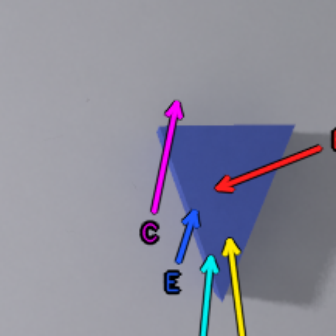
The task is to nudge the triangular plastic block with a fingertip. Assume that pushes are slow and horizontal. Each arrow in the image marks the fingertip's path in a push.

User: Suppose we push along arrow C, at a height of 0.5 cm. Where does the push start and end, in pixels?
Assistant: From (154, 211) to (176, 103)

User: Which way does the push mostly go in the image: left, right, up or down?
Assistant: up

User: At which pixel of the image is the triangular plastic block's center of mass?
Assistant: (220, 187)

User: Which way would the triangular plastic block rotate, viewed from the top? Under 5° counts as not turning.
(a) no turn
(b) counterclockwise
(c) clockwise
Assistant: c
